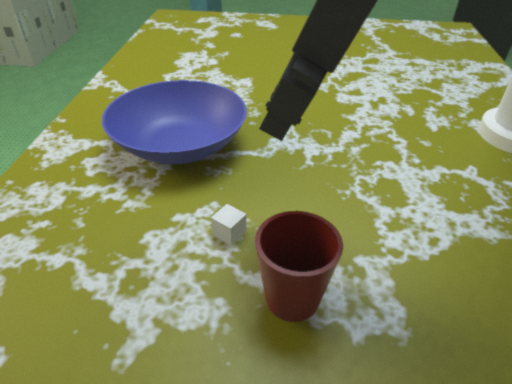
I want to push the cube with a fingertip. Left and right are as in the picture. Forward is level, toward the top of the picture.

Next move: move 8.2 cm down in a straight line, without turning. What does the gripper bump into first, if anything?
Nothing
